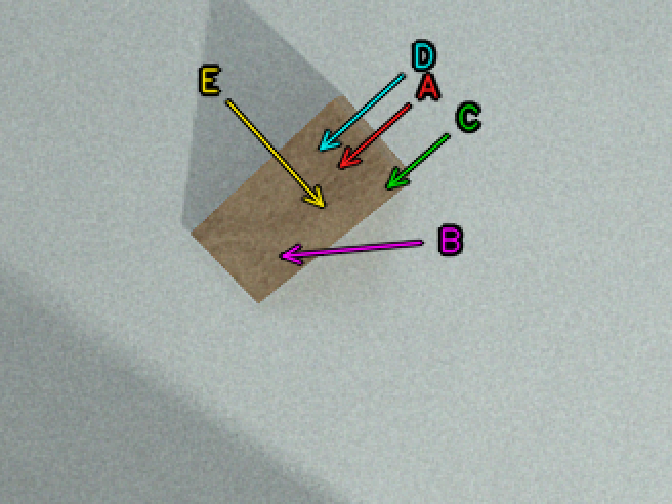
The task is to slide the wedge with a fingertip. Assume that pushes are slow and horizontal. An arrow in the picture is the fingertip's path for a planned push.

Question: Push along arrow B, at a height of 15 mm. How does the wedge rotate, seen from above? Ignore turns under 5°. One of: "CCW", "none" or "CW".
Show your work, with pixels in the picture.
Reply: The push goes from (420, 242) to (283, 256).
In the picture, it goes mostly left.
The center of mass is at (317, 187).
The push's line passes below the center of mass.
Pushing left, below the center of mass, turns it clockwise.
Answer: CW
